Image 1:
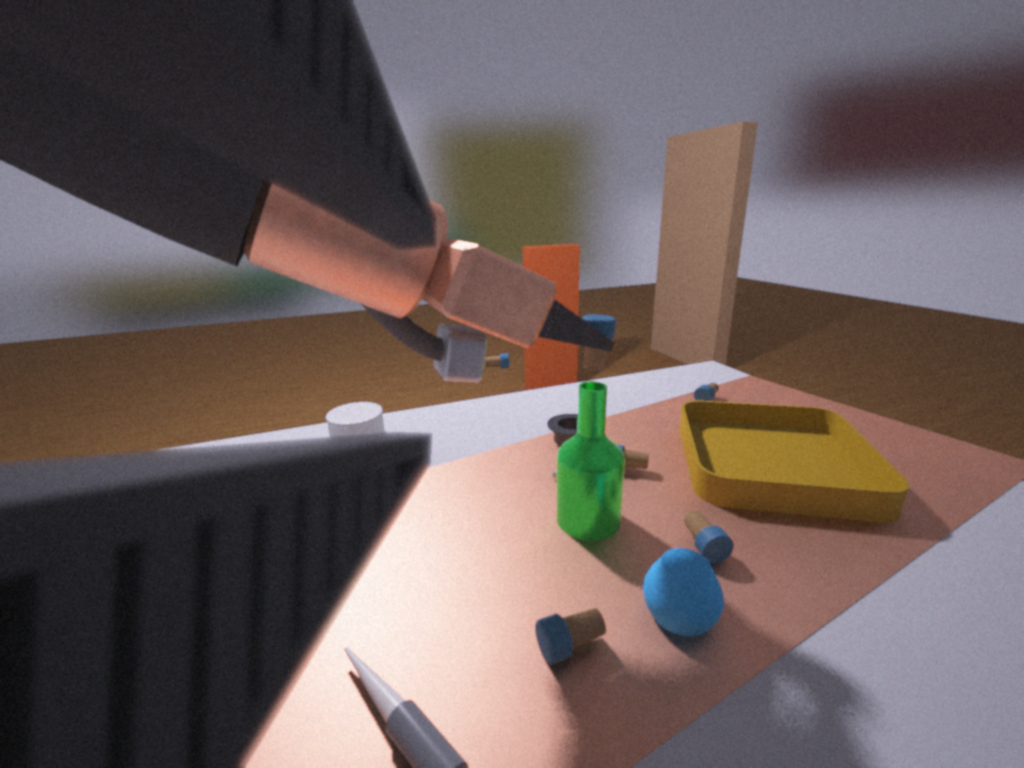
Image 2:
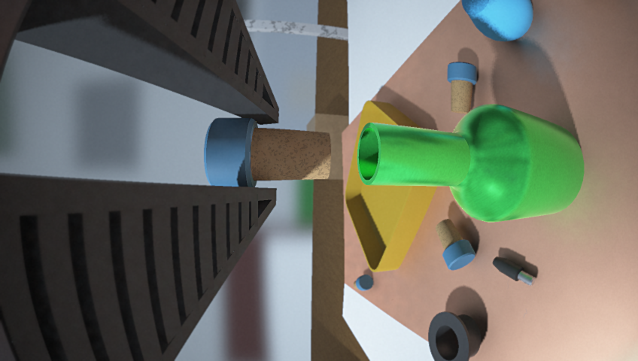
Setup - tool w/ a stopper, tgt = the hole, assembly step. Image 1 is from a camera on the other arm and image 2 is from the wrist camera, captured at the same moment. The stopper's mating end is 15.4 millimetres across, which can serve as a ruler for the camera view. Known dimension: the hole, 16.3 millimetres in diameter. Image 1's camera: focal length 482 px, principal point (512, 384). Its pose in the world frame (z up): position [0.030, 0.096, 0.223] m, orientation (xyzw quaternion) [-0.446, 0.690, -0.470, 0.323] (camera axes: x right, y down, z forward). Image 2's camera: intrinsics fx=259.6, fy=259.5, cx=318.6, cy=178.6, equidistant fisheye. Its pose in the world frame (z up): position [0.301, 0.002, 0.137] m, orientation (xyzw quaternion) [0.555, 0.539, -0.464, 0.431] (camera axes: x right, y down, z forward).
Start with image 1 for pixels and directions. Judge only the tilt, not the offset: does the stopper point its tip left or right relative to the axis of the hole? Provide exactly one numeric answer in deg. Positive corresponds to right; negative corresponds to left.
-4.8

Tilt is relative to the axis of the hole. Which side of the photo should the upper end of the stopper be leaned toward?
The left.
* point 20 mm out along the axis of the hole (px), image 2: (302, 150)
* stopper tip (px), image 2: (327, 155)
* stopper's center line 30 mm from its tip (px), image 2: (227, 154)
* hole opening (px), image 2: (367, 153)

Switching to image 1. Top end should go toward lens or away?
toward
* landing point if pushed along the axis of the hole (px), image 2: (367, 157)
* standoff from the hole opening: 12.5 mm
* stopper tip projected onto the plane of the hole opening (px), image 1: (592, 385)

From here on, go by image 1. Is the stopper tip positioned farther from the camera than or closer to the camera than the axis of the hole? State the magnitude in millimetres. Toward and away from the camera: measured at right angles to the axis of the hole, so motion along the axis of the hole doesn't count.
farther, 1.2 mm

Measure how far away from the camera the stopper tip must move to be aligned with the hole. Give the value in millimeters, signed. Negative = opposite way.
-1.2
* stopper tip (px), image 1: (593, 367)
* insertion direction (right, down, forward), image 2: [0.98, 0.02, 0.20]
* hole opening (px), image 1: (593, 386)
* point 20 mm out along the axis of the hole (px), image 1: (594, 357)
